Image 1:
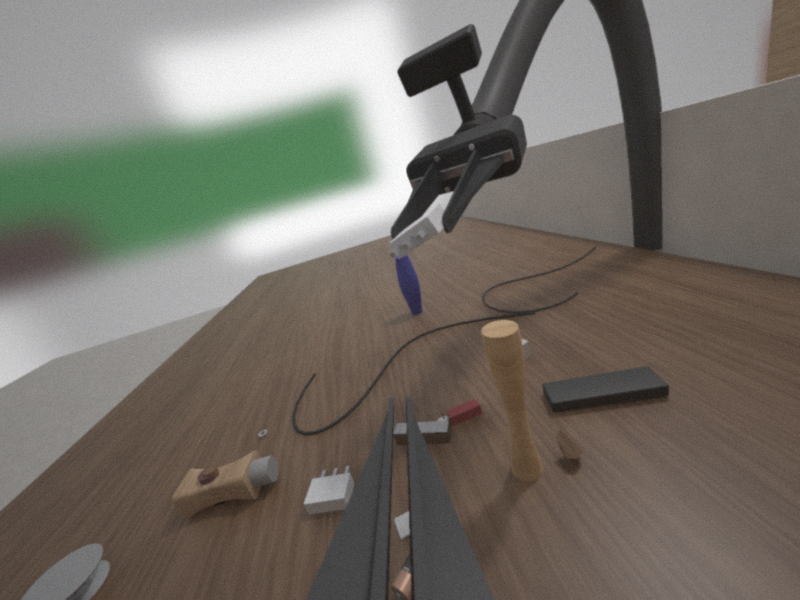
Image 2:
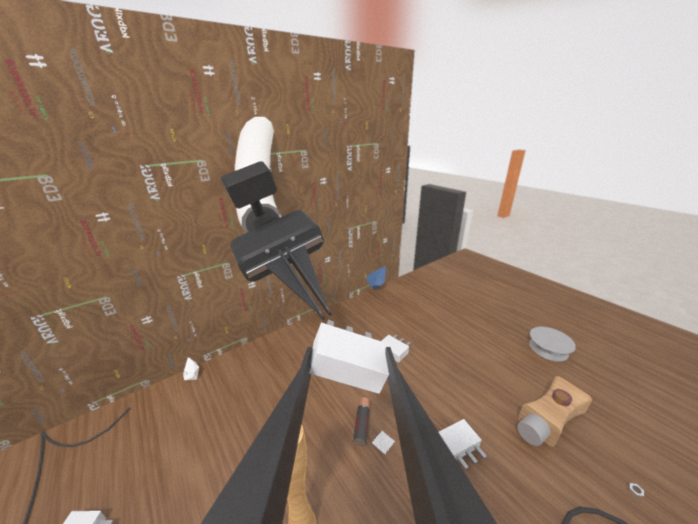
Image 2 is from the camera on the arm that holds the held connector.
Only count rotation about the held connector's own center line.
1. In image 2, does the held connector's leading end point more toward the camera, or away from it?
Away
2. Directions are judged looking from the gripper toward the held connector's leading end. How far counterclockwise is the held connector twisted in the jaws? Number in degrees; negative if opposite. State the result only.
-20
